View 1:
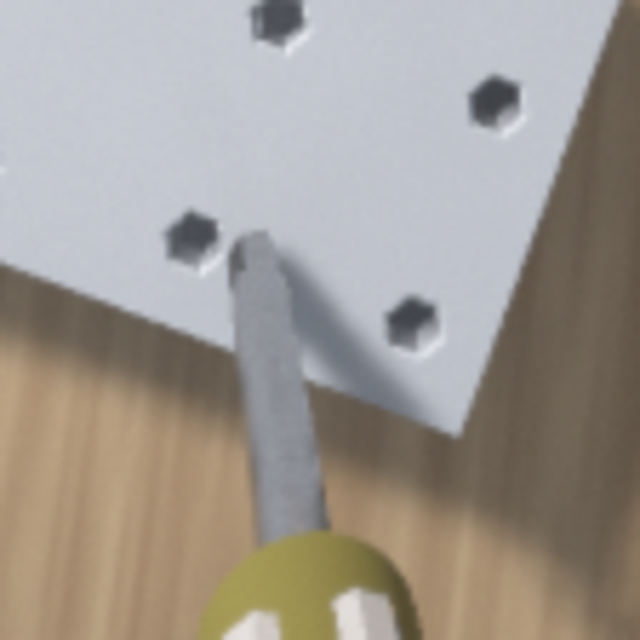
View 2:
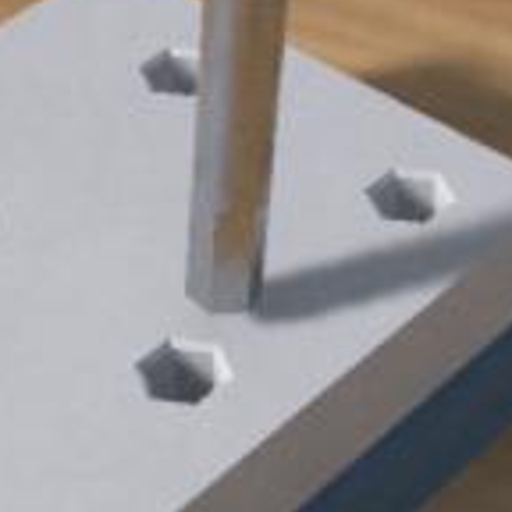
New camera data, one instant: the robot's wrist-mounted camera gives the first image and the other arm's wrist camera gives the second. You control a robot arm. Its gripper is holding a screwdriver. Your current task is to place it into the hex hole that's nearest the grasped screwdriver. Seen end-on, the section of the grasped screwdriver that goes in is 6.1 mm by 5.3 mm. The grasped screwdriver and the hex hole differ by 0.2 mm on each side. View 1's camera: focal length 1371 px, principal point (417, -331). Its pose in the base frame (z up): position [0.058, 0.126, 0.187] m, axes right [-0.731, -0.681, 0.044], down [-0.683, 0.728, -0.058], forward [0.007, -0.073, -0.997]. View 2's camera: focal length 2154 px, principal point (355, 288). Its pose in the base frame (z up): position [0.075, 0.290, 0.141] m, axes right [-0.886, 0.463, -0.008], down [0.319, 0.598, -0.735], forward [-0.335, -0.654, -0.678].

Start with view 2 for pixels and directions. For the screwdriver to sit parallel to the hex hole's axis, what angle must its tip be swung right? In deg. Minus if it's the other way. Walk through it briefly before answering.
Tip at (223, 296)
20 mm back along its center line: (239, 77)
If it were straight, that would be at (209, 93)
The difference has a component of 31.7 px right
At about 13.84 px/mm, that's 31.7 / 13.84 = 2.3 mm
Its back end leans asin(2.3 / 20) = 7° that way, so its tip points left
Answer: +7
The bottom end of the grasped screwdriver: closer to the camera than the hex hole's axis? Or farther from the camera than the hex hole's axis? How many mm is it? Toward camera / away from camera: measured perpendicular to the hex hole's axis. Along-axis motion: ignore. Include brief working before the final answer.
View 2: tip at (223, 296), hex hole at (183, 371)
View 1: tip at (253, 253), hex hole at (194, 243)
Let g be the gap along the axis, d the offset away from view 2's camera, and s the offset to the right in view 2
s ≈ 3.5 mm
In view 2 it looks 5.5 mm out along the axis: 0.71 g + 0.7 d - 0.01 s = 5.5
In view 1 it looks -0.8 mm out along the axis: 0.34 g - 0.65 d + 0.68 s = -0.8
Solving: g = 2.0 mm, d = 5.9 mm
Answer: Farther, 5.9 mm
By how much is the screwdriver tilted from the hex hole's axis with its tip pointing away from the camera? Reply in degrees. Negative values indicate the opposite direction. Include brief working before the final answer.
Tip at (223, 296)
20 mm back along its center line: (239, 77)
If it were straight, that would be at (209, 93)
The difference has a component of 15.6 px farther from the camera
At about 8.41 px/mm, that's 15.6 / 8.41 = 1.9 mm
Its back end leans asin(1.9 / 20) = 5° that way, so its tip points closer to the camera
Answer: -5
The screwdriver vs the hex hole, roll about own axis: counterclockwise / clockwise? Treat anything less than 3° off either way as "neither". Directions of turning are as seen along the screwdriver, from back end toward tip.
Counterclockwise
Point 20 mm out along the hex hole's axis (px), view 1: (171, 314)
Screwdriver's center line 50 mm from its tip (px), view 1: (291, 525)
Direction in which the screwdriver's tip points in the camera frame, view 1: [-0.18, -0.01, 0.98]
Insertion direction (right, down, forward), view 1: [-0.04, 0.06, 1.00]
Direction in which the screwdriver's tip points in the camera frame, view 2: [-0.10, 0.80, 0.59]
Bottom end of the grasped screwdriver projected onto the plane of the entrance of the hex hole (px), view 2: (224, 314)
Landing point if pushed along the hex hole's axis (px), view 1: (254, 247)
